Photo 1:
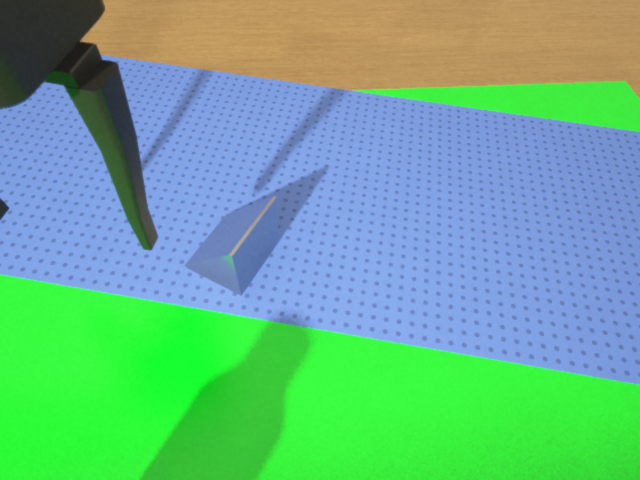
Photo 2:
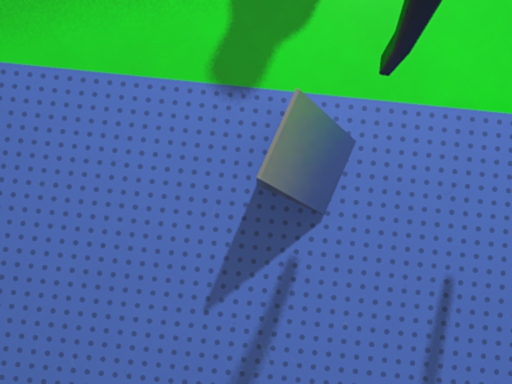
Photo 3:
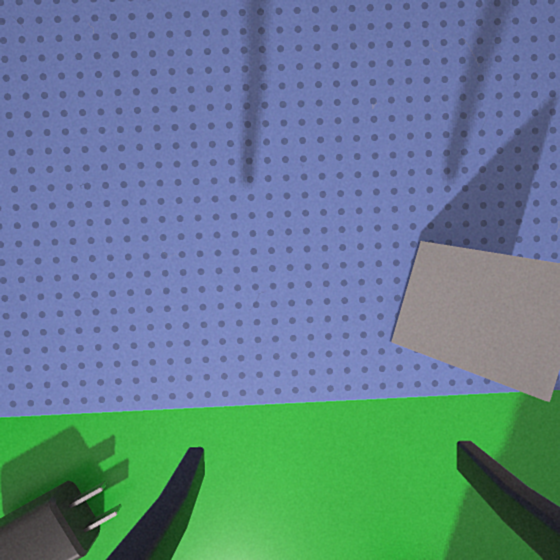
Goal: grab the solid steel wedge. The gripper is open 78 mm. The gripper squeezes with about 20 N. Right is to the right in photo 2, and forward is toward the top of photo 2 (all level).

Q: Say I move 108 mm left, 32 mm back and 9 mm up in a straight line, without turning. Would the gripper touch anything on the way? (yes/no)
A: no
